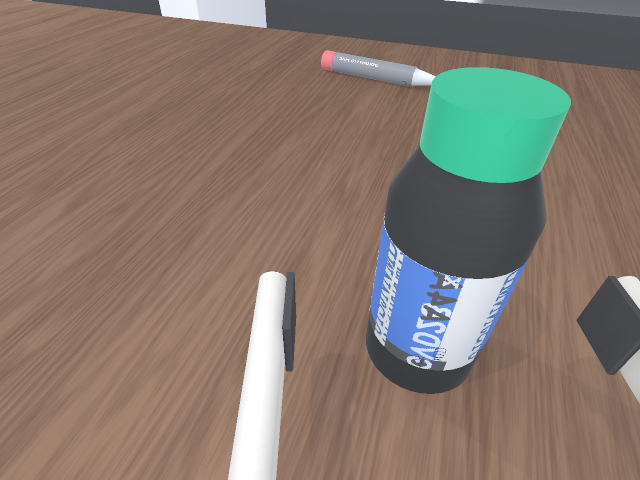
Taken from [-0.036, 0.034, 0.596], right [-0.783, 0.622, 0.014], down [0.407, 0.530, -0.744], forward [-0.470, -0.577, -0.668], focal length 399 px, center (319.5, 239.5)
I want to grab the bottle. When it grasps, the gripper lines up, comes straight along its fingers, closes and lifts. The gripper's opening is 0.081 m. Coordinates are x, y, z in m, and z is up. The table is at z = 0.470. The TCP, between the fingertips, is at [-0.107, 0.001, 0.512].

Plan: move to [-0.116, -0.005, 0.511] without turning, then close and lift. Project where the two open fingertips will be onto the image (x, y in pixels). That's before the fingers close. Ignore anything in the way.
[308, 273] and [583, 276]

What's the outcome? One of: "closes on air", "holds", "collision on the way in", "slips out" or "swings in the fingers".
holds
